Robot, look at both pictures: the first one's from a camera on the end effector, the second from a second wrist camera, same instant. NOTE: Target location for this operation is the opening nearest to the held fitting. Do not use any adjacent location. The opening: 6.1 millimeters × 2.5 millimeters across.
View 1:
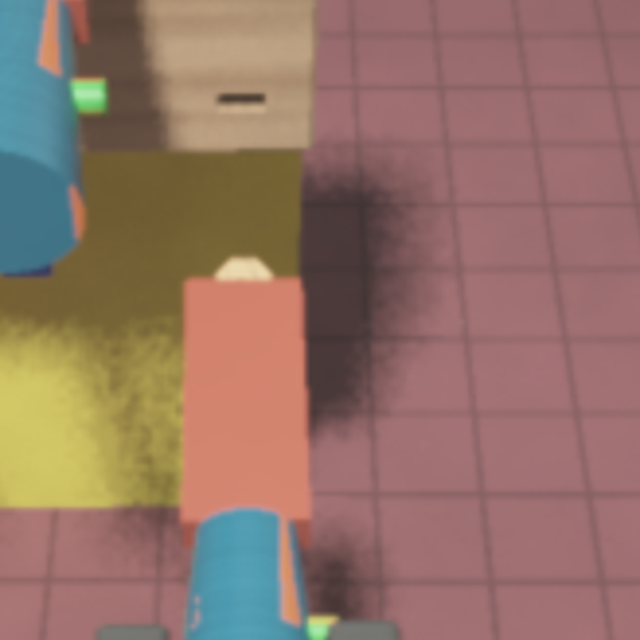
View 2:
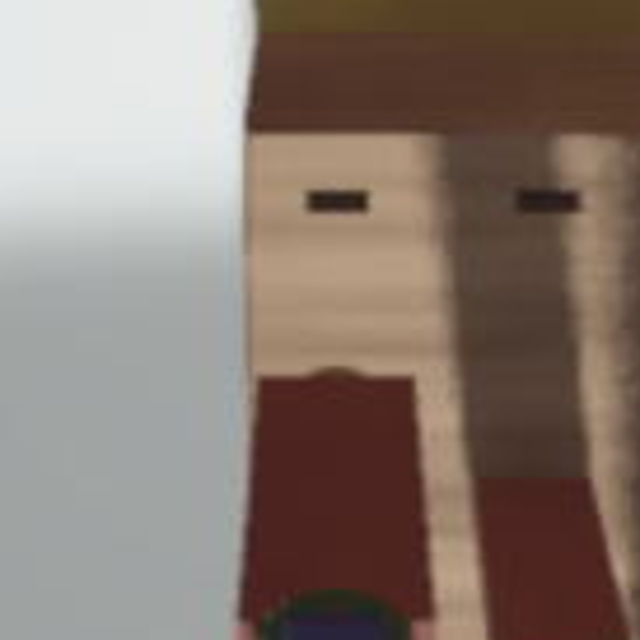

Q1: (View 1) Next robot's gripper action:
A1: Shift the held fitting 2 mm to the far side. Then slide it straight in.
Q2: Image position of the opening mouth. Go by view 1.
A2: (241, 103)
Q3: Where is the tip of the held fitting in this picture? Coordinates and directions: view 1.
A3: (243, 262)
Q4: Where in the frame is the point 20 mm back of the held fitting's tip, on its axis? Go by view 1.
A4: (245, 403)
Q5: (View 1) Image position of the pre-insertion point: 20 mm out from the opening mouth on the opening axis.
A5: (242, 216)
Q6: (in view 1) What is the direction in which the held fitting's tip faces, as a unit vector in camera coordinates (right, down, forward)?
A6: [-0.01, -0.84, 0.53]
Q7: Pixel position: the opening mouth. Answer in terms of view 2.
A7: (337, 201)
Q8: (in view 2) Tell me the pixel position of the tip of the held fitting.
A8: (336, 372)
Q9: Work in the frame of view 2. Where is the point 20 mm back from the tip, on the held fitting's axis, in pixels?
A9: (336, 509)
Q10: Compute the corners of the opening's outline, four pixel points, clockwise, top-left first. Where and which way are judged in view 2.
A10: (305, 189), (369, 189), (369, 213), (305, 212)
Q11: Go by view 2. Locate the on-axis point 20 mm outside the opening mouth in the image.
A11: (336, 294)
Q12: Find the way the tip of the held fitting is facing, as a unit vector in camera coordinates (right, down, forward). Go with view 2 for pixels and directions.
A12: [0.00, -0.39, 0.92]
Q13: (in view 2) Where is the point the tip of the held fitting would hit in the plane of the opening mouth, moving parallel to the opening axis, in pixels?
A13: (337, 222)
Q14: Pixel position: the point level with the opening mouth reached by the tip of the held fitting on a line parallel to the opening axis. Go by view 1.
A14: (240, 87)
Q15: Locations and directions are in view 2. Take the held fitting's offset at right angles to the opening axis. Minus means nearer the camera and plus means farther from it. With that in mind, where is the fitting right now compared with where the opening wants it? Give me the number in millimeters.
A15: +2 mm
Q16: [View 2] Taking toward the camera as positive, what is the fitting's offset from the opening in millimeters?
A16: -2 mm
